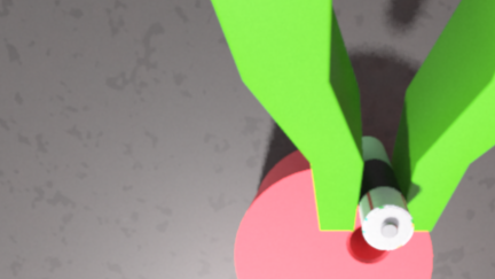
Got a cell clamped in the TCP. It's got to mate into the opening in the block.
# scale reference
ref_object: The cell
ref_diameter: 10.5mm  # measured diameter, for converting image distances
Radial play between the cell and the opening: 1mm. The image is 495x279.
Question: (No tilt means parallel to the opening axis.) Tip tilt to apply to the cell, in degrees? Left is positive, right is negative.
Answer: -3°
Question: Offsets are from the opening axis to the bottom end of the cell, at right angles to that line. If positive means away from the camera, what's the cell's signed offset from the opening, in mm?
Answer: -30.6 mm
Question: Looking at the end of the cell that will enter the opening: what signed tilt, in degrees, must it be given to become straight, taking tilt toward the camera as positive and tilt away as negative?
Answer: -6°
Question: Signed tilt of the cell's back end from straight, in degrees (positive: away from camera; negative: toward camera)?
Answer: +6°
